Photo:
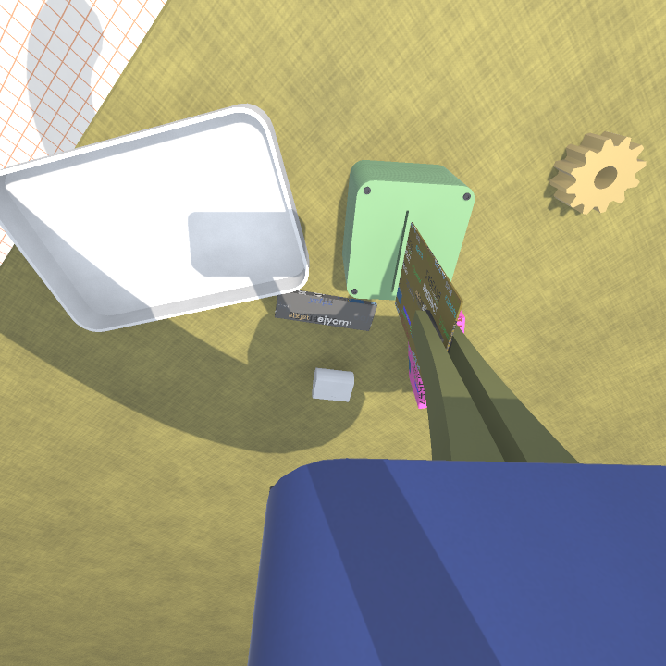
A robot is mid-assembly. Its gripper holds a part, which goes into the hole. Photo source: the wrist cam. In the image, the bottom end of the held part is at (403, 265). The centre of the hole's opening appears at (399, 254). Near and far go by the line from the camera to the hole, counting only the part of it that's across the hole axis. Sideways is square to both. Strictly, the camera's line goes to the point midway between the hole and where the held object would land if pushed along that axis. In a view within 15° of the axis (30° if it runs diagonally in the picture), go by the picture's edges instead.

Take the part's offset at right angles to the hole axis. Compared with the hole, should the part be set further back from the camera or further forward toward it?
Further forward

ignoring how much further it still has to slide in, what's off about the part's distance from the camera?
it's too far

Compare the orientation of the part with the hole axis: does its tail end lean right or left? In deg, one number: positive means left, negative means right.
-1

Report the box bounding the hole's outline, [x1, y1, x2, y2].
[391, 211, 408, 291]

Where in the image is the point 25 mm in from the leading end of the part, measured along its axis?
(412, 285)

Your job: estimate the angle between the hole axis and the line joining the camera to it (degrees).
27

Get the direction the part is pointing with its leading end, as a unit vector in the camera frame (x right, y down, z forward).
[-0.04, -0.58, 0.81]

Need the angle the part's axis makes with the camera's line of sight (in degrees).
29

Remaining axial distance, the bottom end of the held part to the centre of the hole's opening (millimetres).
9.7 mm

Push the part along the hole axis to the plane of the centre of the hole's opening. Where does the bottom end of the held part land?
(400, 258)

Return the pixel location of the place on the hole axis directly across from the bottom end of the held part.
(402, 261)

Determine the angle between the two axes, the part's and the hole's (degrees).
1
